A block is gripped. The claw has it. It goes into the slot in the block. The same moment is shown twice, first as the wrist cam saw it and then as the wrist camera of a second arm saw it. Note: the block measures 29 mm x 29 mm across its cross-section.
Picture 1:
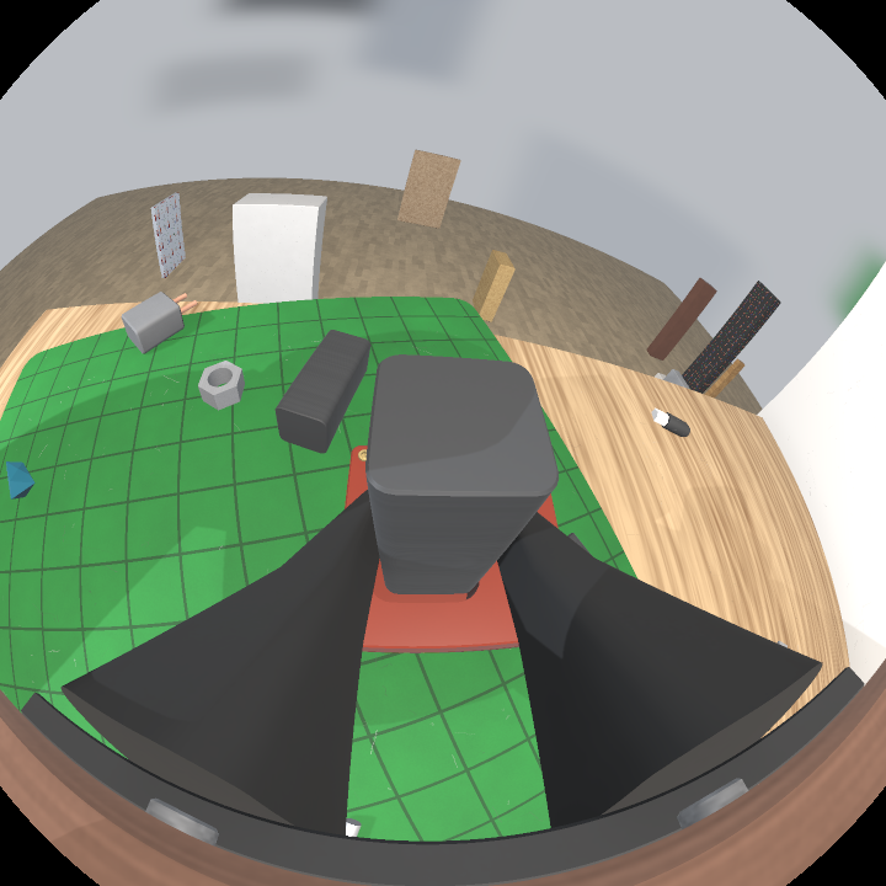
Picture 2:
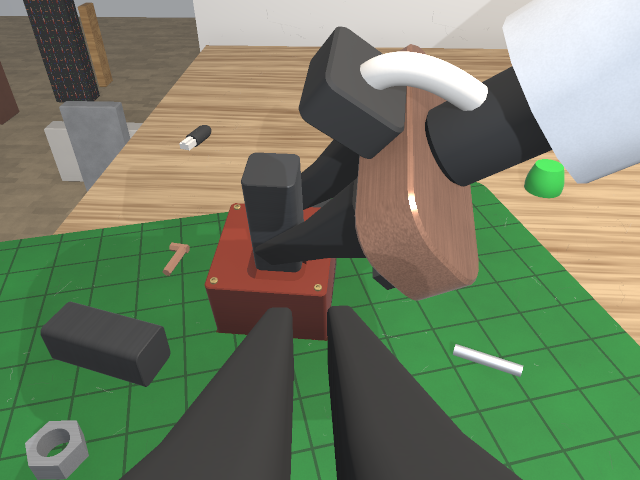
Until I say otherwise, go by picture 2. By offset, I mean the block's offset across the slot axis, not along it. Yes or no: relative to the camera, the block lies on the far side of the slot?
Yes
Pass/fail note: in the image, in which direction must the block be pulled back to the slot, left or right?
Left
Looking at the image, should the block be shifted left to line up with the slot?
Yes
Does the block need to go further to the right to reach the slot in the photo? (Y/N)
N
